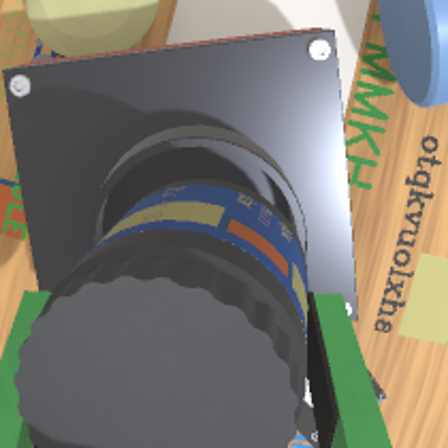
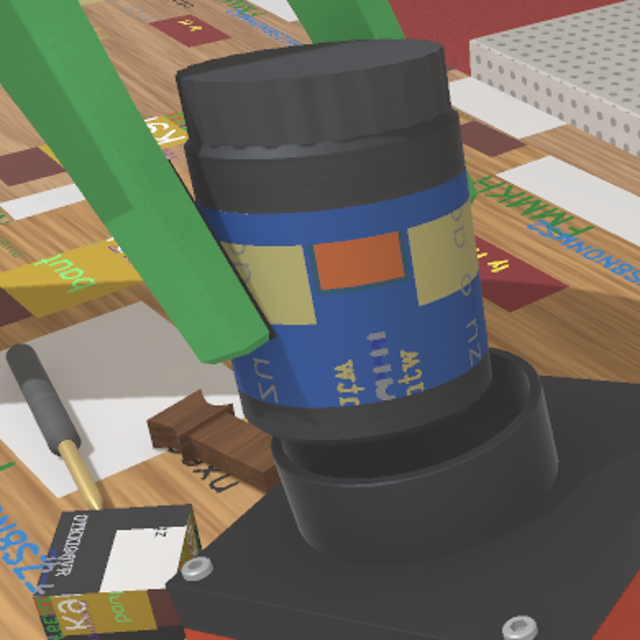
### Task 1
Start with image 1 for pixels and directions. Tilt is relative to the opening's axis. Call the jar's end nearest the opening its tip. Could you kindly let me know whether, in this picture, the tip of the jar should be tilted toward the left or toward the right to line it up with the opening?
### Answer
The tip should be tilted toward the left.
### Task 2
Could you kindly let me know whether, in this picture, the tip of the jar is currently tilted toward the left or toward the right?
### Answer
The tip is tilted toward the right.
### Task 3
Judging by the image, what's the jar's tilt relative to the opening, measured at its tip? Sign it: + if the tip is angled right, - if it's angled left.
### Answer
8°
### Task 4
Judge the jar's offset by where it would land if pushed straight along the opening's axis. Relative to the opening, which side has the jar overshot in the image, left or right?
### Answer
Right
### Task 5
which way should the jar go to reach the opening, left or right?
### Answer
left
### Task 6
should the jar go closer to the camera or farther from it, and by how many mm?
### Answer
closer to the camera, 7.2 mm
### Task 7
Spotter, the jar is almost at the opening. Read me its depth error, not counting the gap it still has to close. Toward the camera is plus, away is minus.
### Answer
-7.2 mm
